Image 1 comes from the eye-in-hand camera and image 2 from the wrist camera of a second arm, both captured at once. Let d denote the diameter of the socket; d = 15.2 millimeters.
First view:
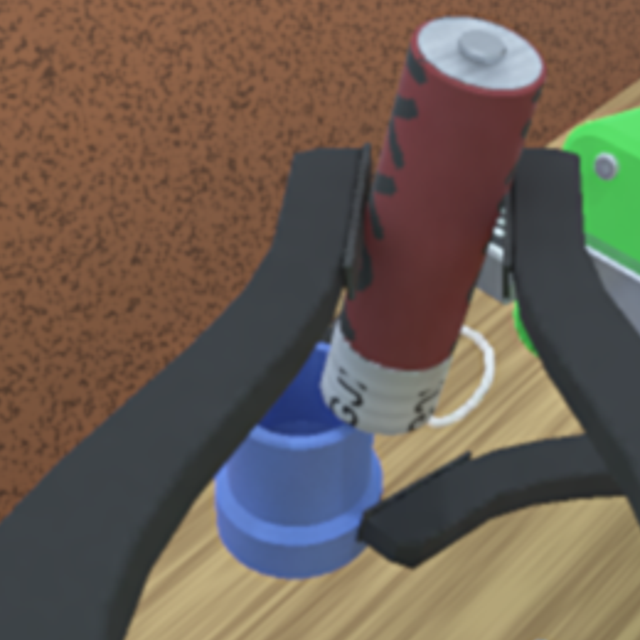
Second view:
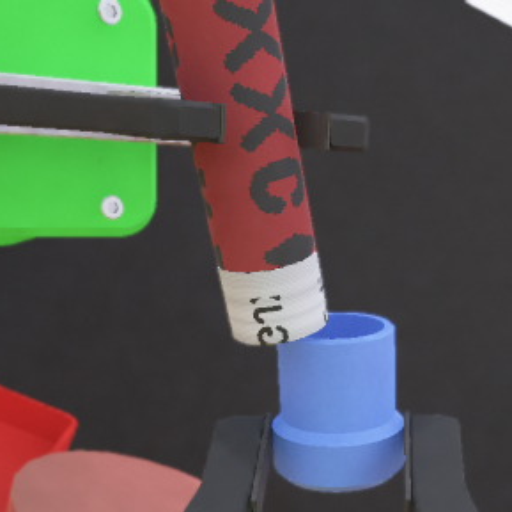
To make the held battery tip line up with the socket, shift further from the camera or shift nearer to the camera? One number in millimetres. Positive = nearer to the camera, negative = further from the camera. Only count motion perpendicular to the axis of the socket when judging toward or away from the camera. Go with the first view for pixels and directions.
-1.4
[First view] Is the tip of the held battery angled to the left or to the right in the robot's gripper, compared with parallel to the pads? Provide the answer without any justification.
Left
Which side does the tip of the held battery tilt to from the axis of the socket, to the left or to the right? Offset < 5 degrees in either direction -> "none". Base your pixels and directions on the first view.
Left
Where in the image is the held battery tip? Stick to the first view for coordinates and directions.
[379, 393]
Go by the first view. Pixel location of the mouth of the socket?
[301, 390]
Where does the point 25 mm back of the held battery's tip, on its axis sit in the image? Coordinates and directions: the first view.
[425, 237]
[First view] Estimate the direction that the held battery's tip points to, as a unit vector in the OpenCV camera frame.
[-0.28, 0.79, 0.55]
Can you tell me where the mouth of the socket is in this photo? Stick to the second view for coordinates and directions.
[335, 326]
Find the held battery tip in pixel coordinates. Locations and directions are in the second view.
[281, 328]
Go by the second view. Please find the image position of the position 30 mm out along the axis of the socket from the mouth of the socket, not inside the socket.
[329, 122]
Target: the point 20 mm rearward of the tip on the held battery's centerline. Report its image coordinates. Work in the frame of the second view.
[254, 194]
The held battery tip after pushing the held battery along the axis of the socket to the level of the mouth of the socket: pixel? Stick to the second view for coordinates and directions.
[281, 335]
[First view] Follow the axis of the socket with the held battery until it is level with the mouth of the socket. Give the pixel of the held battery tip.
[379, 399]
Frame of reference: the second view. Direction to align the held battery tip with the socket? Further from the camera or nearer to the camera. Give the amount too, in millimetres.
4.7 mm further
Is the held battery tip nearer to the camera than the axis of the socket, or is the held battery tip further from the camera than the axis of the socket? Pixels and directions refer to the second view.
Nearer
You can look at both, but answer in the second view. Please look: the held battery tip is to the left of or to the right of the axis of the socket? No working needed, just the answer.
Left
